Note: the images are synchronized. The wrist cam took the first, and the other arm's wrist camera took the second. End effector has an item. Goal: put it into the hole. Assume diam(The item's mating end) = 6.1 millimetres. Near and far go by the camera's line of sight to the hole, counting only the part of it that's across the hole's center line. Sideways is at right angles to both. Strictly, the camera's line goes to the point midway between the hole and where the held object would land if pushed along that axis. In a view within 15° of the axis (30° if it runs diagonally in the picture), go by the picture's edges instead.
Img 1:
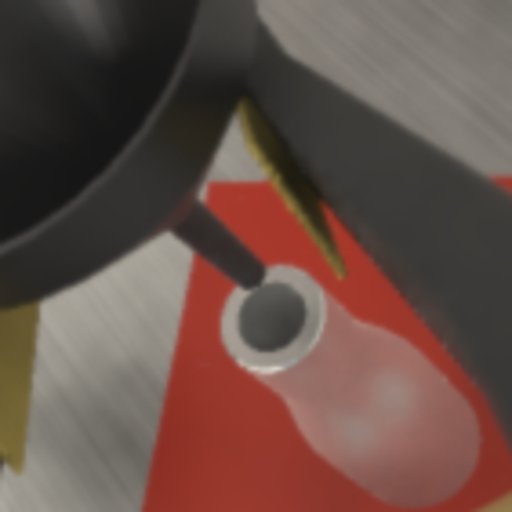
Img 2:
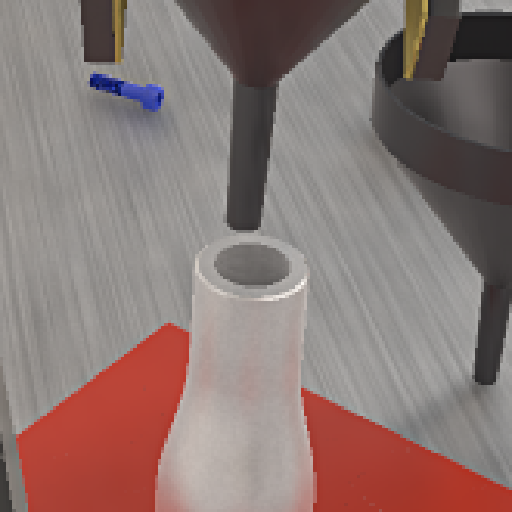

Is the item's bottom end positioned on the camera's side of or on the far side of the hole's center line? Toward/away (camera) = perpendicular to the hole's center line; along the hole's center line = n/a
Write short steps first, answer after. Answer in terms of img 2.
Img 2: tip at (243, 221), hole at (252, 264)
Img 1: tip at (250, 274), hole at (271, 316)
Let g be the gap along the axis, d the offset away from img 2's camera, and s the offset to the right in img 2
s ≈ -1.8 mm
In img 2 it looks 5.7 mm out along the axis: 0.83 g + 0.56 d = 5.7
In img 1 it looks 6.0 mm out along the axis: 0.52 g - 0.79 d + 0.32 s = 6.0
Solving: g = 8.6 mm, d = -2.6 mm
So: Camera's side
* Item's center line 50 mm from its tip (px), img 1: (57, 103)
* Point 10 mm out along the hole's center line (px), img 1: (242, 291)
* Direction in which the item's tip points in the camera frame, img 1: [0.52, 0.45, 0.73]
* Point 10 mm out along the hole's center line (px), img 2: (257, 204)
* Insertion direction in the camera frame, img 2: [-0.08, 0.91, 0.41]
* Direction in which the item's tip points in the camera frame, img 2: [-0.09, 0.90, 0.43]
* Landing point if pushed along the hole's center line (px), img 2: (239, 274)
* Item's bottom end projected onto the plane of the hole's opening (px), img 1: (275, 296)
